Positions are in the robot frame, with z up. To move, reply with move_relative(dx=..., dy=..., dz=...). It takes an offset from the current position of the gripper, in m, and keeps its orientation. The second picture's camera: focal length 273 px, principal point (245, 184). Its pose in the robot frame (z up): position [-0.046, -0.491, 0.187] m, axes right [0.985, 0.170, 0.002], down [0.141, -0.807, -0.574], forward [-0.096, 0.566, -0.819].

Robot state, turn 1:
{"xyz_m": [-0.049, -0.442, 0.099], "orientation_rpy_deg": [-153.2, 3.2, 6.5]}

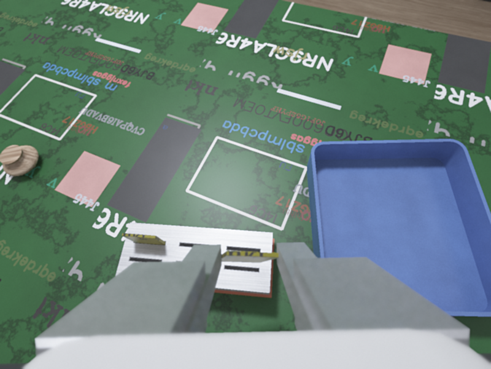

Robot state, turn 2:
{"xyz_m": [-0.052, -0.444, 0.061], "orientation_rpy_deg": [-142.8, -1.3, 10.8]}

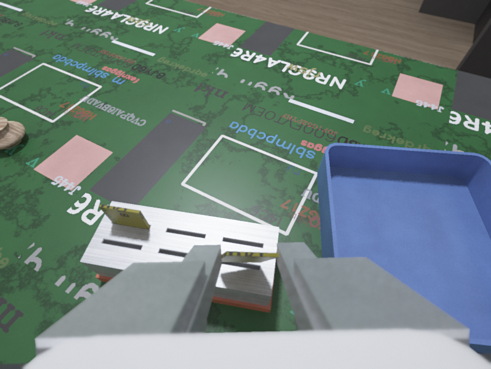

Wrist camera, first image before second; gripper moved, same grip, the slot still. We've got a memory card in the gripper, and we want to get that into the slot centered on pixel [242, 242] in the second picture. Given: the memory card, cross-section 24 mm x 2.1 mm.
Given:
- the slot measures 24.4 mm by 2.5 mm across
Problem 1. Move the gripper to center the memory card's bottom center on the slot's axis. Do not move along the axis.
move_relative(dx=0.000, dy=0.014, dz=0.000)
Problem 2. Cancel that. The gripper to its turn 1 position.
move_relative(dx=0.003, dy=0.002, dz=0.038)
